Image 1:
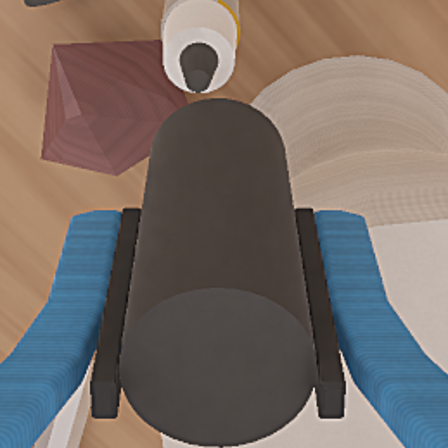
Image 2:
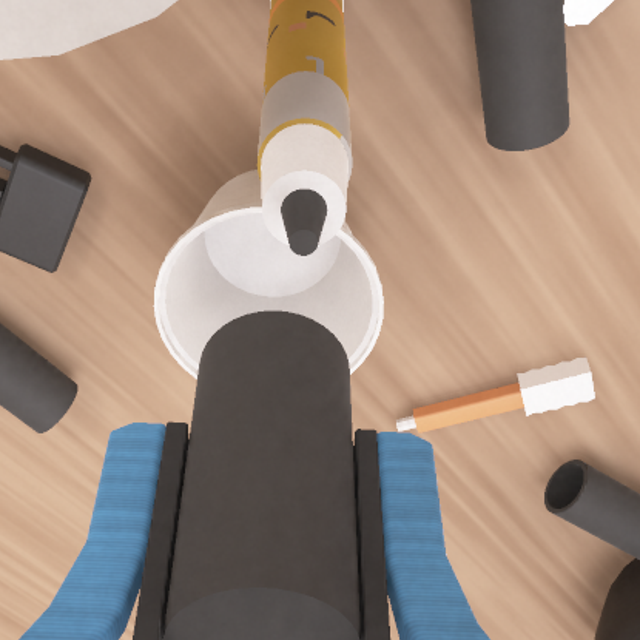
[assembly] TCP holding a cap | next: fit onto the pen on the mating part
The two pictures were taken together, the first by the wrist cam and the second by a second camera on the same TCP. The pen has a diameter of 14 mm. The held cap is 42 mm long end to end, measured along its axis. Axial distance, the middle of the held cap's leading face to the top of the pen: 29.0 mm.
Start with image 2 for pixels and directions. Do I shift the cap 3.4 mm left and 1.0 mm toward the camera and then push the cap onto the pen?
No. That move goes the wrong way. Move the cap 3.4 mm right and 1.0 mm toward the camera. Then guide it straight on.
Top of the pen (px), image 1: [197, 81]
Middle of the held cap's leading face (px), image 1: [217, 159]
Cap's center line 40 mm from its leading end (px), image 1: [217, 356]
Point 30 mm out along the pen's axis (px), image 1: [193, 168]
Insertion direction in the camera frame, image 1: [0.00, -0.36, 0.93]
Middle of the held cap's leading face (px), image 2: [274, 372]
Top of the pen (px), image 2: [303, 242]
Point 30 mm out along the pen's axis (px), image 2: [301, 372]
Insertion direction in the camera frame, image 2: [0.03, -0.72, 0.69]
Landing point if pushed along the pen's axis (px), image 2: [280, 248]
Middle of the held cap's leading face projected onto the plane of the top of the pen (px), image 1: [217, 75]
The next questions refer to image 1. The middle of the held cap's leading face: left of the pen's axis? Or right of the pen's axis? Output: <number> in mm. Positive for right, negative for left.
3.3
